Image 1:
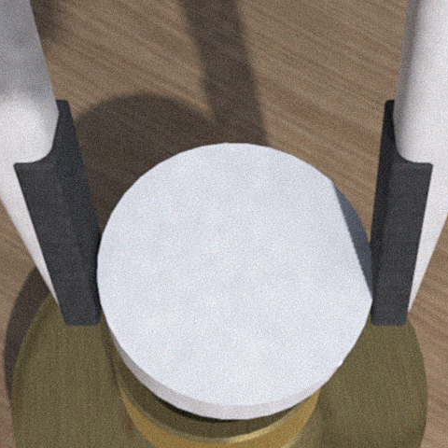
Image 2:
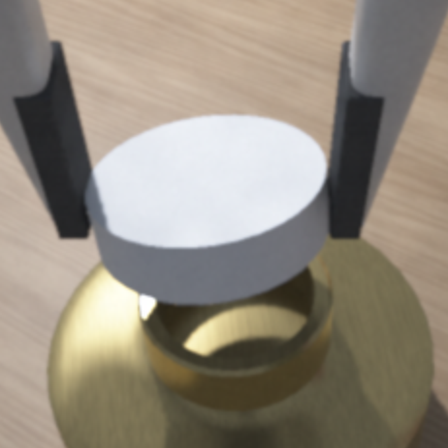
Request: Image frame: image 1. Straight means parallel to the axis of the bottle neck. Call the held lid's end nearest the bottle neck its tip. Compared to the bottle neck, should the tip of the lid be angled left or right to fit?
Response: Right.
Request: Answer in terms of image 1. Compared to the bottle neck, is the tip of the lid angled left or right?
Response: Left.
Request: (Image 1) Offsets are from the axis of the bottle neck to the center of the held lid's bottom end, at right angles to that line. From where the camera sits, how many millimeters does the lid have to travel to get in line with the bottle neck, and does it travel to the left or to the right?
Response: 2.8 mm, to the left
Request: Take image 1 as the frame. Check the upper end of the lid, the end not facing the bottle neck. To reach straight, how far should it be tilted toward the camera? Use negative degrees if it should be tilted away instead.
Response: -11.7°
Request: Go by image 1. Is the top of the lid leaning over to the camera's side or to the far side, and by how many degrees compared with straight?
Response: To the camera's side, 11.7 degrees.
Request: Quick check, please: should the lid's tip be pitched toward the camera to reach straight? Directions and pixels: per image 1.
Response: Yes
